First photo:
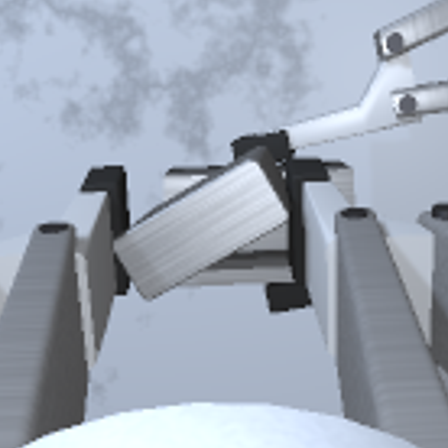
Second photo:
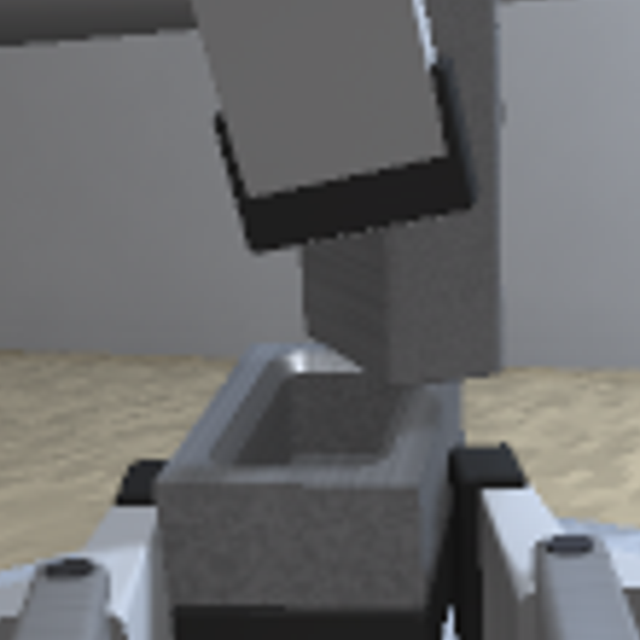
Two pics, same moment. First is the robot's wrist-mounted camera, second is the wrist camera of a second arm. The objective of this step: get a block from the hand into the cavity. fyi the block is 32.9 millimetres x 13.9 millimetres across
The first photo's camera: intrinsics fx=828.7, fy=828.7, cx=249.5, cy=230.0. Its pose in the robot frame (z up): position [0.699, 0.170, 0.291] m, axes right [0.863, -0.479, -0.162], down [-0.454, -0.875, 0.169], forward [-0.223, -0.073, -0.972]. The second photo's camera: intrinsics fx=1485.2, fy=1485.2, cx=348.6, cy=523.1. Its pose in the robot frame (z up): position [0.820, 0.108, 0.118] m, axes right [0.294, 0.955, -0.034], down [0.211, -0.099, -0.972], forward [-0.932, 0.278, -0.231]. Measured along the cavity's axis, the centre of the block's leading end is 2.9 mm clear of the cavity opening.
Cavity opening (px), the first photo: (261, 228)
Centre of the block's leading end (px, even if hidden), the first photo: (220, 202)
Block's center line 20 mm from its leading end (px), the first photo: (211, 213)
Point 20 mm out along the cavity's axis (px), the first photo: (265, 243)
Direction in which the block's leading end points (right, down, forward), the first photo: [0.05, -0.16, 0.99]
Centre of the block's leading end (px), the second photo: (397, 352)
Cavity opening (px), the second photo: (323, 404)
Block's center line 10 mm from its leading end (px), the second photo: (394, 269)
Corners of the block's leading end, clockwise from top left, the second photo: (305, 333), (400, 322), (502, 374), (393, 389)
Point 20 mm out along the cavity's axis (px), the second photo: (310, 233)
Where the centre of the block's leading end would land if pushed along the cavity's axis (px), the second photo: (398, 375)
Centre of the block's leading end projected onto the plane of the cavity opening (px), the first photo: (220, 200)

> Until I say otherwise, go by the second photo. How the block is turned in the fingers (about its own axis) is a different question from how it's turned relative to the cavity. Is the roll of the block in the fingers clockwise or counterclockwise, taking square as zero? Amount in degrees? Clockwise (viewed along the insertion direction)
28.2° counterclockwise

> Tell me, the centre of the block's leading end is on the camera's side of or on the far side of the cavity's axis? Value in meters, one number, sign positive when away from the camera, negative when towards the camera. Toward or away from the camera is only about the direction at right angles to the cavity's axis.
+0.0084

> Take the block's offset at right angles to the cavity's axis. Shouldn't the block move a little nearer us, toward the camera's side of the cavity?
Yes

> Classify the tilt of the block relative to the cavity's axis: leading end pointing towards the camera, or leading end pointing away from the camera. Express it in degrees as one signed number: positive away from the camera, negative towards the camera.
-4.9

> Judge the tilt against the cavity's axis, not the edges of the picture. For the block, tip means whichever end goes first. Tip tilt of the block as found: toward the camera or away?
As found, the tip is tilted 4.9° toward the camera.

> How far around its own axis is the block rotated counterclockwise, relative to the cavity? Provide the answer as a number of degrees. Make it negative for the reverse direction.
+28.3

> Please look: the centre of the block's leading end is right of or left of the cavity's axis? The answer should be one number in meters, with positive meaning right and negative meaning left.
+0.0091

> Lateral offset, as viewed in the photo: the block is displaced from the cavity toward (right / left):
Right

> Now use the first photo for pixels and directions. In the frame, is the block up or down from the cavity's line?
It's up from the line in the frame.

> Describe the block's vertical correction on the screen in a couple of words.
Move it down
